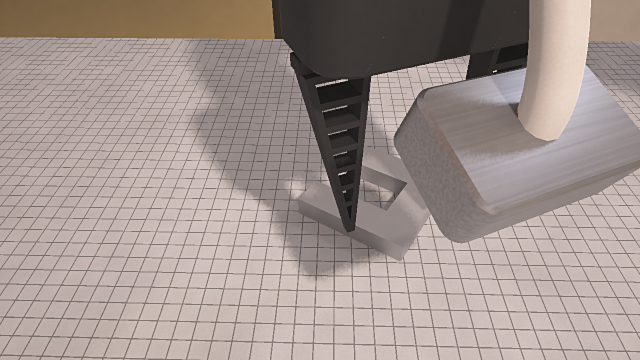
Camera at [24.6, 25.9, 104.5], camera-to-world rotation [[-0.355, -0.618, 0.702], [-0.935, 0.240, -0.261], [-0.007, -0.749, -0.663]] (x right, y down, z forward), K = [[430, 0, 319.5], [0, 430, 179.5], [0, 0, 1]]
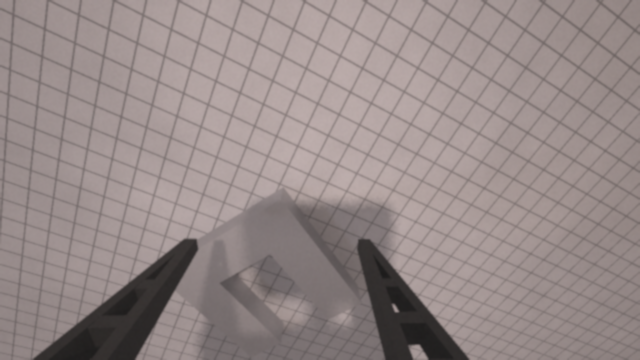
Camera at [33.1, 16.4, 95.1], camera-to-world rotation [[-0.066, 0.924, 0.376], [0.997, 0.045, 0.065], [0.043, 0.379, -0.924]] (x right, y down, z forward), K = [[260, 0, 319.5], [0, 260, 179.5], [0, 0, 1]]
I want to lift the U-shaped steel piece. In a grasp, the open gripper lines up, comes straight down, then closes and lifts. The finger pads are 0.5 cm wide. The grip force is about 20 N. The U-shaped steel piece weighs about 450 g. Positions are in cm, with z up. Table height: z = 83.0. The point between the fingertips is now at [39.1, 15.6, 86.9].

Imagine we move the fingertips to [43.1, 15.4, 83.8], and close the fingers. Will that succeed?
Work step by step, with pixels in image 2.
Open fingertips: [224, 270] and [335, 270]
Their height above the table: 0.8 cm
Way in: a finger hits the U-shaped steel piece at [211, 275].
Answer: No.

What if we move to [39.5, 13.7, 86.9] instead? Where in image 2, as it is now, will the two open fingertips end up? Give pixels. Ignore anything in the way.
[147, 252] and [308, 252]

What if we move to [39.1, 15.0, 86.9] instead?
[179, 243] and [340, 243]

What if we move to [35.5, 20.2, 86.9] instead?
[328, 156] and [502, 159]

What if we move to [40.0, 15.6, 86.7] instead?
[200, 259] and [352, 259]
